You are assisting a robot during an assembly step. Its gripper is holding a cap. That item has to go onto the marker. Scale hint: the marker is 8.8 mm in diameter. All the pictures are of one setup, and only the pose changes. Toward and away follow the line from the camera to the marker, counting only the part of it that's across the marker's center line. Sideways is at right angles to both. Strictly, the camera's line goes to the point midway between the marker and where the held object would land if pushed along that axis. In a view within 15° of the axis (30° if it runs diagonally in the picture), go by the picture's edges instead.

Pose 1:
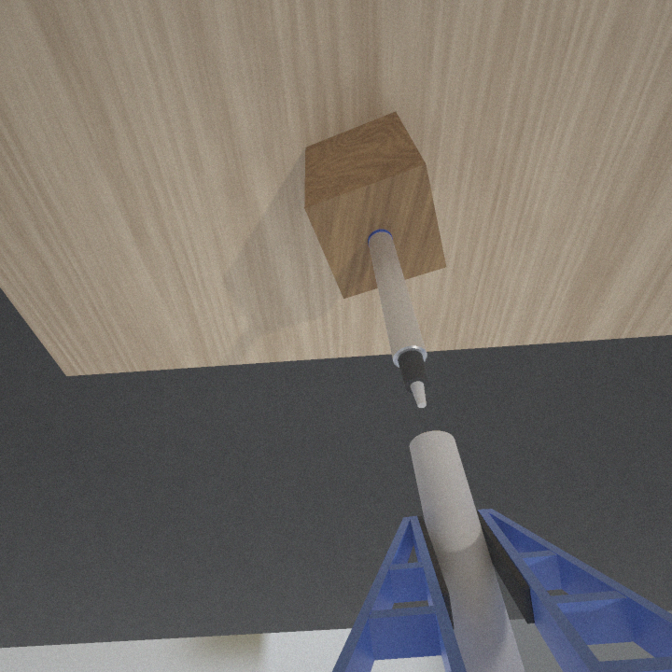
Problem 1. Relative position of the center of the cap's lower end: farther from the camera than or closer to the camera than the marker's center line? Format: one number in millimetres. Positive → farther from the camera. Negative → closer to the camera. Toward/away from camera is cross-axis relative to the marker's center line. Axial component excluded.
0
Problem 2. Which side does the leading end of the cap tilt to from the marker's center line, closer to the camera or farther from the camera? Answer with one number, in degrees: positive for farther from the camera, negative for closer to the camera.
0
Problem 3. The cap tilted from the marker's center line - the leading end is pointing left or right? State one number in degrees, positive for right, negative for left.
0
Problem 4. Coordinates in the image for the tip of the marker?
[422, 405]

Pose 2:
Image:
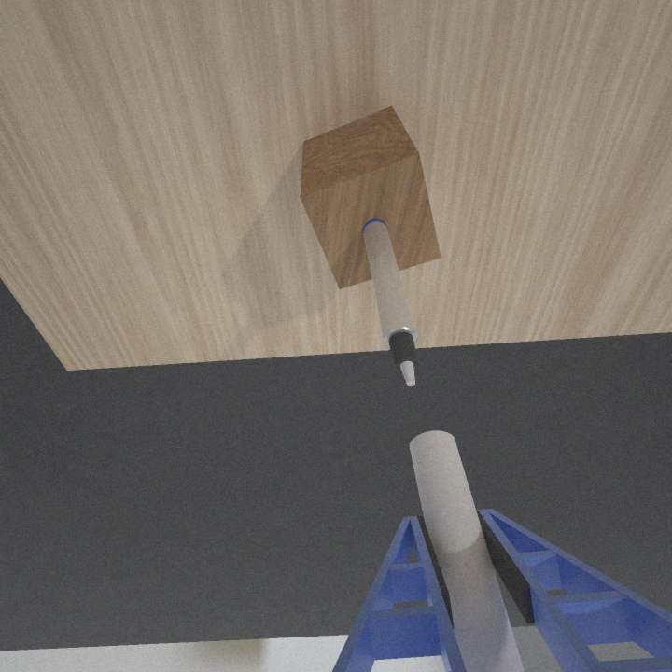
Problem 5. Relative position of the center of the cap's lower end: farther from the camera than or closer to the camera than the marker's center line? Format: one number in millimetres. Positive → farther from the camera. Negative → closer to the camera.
4
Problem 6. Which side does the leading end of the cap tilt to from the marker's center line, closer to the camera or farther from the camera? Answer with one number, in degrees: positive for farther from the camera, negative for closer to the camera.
-2
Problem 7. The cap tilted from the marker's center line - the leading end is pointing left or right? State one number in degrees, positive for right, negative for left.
0
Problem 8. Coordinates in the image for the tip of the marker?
[411, 383]

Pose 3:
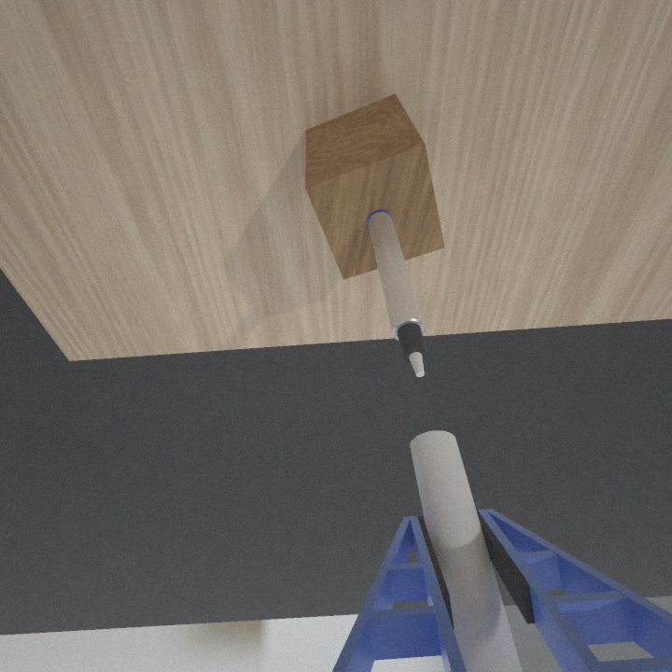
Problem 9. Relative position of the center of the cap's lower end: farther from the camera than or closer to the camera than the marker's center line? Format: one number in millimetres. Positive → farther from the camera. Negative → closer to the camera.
1
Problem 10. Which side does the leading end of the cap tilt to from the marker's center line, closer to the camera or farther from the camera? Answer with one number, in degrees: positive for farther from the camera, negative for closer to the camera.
-3
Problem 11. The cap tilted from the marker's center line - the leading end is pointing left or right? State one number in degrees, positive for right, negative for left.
1
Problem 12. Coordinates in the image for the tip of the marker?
[420, 374]

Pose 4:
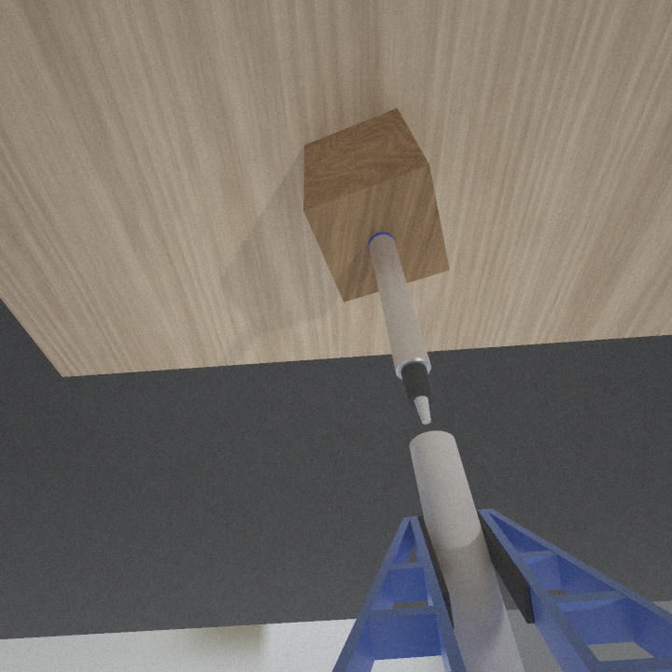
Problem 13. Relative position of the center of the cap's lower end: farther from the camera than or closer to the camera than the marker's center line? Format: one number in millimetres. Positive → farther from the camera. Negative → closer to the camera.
0
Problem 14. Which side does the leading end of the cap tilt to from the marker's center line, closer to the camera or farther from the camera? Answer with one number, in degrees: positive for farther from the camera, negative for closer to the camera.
0
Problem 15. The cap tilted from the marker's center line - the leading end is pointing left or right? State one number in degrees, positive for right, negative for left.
0
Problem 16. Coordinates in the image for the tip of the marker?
[426, 421]

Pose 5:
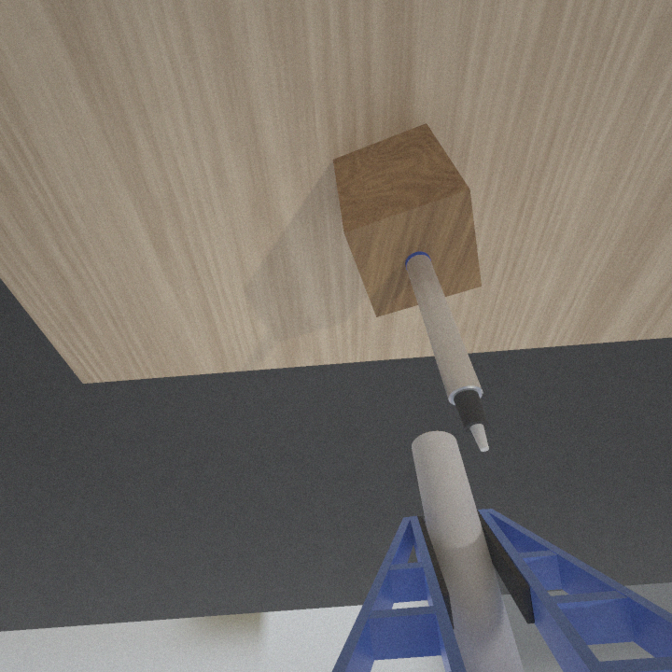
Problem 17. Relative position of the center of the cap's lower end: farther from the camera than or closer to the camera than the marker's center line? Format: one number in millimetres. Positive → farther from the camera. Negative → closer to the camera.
-16
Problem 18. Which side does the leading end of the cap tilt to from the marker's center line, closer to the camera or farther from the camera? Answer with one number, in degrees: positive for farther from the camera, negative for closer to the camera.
6
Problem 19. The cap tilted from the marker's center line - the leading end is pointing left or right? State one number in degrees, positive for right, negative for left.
1
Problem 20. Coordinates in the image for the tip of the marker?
[484, 449]

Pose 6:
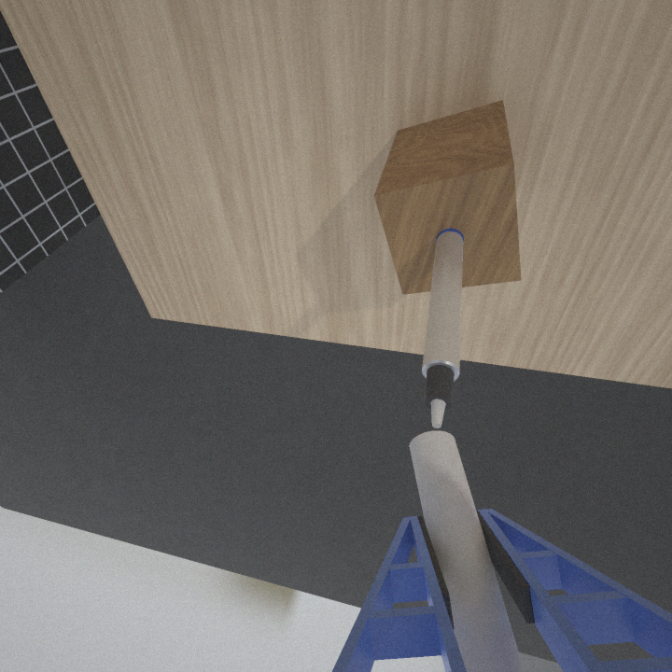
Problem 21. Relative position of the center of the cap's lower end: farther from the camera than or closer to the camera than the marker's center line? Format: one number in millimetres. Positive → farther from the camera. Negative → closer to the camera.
2
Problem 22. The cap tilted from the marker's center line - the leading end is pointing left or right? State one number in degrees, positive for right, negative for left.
-16
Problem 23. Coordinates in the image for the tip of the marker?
[436, 425]

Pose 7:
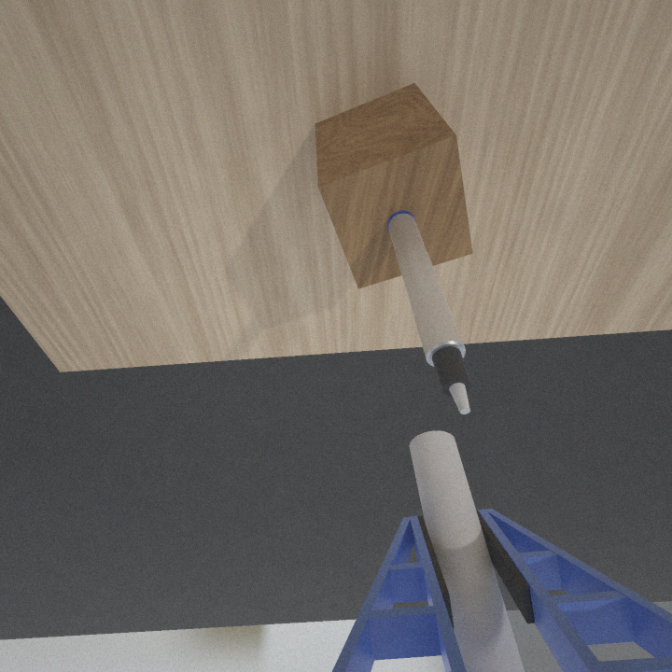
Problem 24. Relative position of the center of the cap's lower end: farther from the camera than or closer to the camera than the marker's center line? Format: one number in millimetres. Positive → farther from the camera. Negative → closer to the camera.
11
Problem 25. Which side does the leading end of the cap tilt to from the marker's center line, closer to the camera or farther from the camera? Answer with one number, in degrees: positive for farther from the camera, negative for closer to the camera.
0
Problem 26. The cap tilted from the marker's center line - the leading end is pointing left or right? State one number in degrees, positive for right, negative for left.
0
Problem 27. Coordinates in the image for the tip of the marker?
[465, 411]

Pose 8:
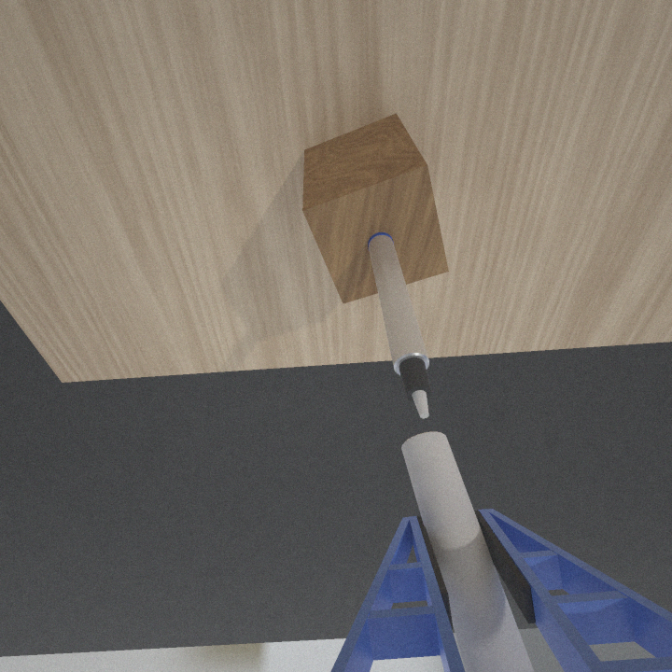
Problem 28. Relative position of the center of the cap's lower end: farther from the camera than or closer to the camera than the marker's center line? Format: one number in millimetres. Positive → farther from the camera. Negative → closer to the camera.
0
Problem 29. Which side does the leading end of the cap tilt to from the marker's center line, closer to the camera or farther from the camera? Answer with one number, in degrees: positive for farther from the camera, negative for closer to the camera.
-9
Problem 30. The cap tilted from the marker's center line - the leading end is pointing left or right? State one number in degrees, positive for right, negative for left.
-5
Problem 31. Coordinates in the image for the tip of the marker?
[424, 415]
